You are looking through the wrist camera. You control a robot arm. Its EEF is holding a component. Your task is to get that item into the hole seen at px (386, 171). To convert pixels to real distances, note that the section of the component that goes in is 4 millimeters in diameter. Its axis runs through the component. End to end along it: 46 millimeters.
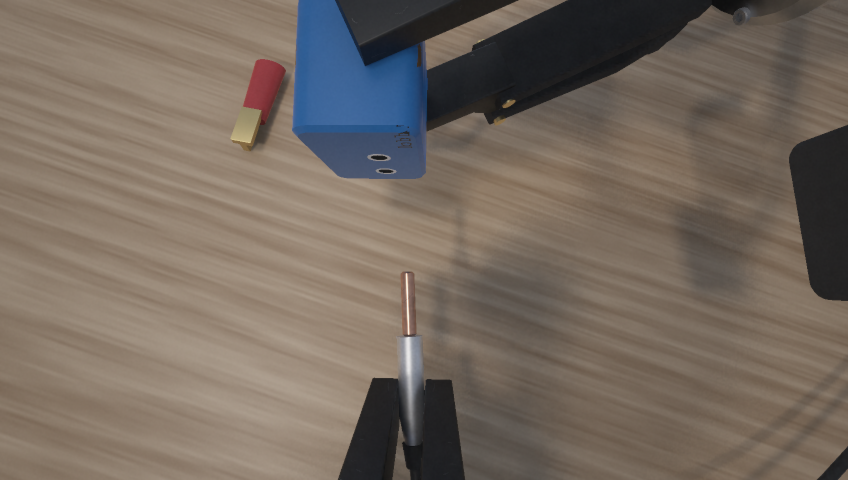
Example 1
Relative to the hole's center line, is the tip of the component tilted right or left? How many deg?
3 degrees left
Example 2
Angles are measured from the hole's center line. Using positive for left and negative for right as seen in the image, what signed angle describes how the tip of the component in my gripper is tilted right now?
3°
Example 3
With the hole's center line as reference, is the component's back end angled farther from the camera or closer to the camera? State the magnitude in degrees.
4 degrees closer
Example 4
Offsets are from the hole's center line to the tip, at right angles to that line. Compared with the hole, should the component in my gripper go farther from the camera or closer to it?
It should go closer to the camera.
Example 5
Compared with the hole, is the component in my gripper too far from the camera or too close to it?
It's too far from the camera.
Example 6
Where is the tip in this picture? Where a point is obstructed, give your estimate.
[407, 271]
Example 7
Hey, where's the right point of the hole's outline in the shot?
[393, 171]
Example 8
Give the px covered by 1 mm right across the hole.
3.5
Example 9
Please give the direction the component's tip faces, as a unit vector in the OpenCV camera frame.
[-0.04, -0.99, 0.15]
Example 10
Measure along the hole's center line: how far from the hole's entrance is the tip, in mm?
28.6 mm
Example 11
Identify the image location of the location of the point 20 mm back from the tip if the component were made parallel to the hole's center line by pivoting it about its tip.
[405, 342]
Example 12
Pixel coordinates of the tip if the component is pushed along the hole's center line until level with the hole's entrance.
[409, 173]
